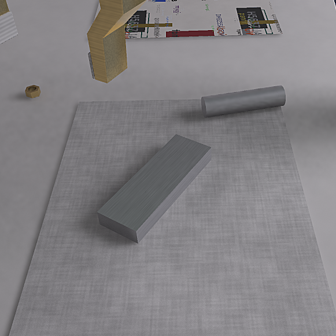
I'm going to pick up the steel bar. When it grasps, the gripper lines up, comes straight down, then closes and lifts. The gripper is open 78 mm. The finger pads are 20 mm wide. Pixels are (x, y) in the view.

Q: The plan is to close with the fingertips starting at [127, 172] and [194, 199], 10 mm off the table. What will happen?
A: It's held firmly, and lifts cleanly.
